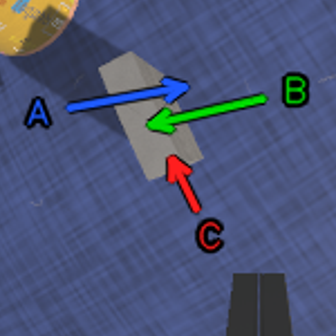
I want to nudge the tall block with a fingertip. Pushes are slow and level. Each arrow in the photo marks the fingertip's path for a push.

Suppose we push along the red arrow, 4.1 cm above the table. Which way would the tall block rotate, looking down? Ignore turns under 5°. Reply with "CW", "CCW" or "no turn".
no turn

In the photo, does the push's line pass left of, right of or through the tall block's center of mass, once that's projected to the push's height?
Through it

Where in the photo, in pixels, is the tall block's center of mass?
(157, 119)

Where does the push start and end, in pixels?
From (196, 209) to (172, 159)
